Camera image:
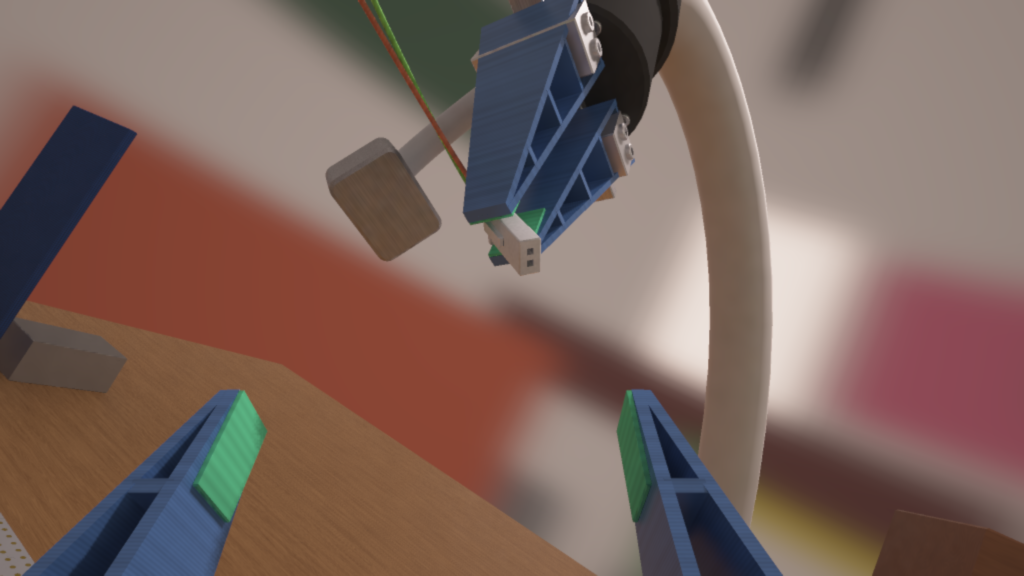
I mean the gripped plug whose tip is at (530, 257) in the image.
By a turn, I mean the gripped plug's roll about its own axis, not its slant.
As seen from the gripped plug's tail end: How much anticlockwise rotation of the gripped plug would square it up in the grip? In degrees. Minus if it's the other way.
-25

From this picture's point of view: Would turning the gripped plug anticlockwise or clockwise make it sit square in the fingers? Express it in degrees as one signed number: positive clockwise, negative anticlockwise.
-25

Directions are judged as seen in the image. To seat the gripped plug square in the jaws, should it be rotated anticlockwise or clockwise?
anticlockwise
